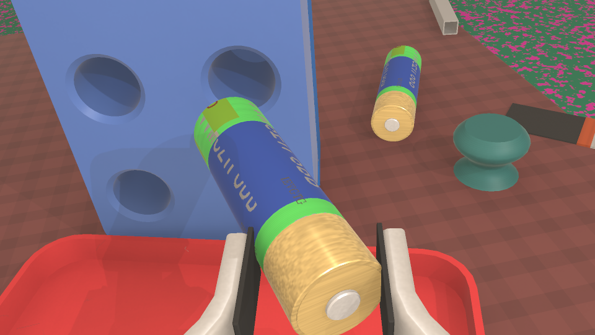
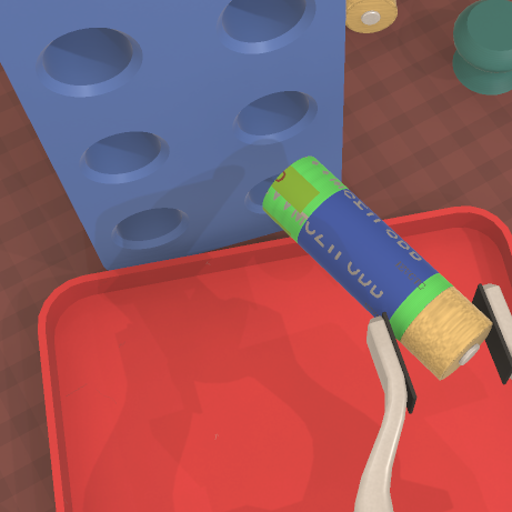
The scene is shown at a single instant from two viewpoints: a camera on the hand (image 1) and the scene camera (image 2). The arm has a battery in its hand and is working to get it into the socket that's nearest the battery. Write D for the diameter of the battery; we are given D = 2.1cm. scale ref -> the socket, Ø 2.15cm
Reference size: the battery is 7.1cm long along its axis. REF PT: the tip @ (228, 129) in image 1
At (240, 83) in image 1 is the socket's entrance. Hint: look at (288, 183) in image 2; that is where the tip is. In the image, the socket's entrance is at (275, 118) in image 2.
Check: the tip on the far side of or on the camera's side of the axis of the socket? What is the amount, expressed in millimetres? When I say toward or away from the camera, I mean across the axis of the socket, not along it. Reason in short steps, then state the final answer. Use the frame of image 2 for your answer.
Image 2: tip at (288, 183), socket at (275, 118)
Image 1: tip at (228, 129), socket at (240, 83)
Let g be the gap along the axis, d the offset away from image 2's camera, and s the offset to the right in image 2
s ≈ -2.4 mm
In image 2 it looks 18.4 mm out along the axis: 0.85 g + 0.53 d = 18.4
In image 1 it looks 0.0 mm across the axis (right is positive): 0.48 d + 0.88 s = 0.0
Solving: g = 18.9 mm, d = 4.4 mm
=> 4.4 mm to the far side
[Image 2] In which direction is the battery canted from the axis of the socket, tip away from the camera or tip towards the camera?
towards
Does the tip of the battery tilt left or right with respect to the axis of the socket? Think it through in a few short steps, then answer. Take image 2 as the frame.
Tip at (288, 183)
50 mm back along its center line: (414, 302)
If it were straight, that would be at (342, 341)
The difference has a component of 80.9 px right
At about 3.71 px/mm, that's 80.9 / 3.71 = 21.8 mm
Its rear end leans asin(21.8 / 50) = 26° that way, so its tip points left
=> left
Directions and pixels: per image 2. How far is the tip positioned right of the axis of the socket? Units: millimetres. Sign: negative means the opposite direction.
-2.4
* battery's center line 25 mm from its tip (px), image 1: (259, 175)
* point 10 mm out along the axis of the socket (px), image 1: (236, 99)
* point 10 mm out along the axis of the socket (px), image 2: (285, 147)
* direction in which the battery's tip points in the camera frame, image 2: [-0.70, -0.67, 0.24]
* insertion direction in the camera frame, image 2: [-0.31, -0.88, 0.36]
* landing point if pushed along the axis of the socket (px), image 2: (270, 129)
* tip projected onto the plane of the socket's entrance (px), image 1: (237, 97)
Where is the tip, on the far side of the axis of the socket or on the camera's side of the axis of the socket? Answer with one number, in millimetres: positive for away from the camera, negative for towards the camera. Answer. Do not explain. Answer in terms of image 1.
5.1
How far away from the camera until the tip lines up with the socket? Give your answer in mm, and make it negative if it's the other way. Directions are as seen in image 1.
-5.1
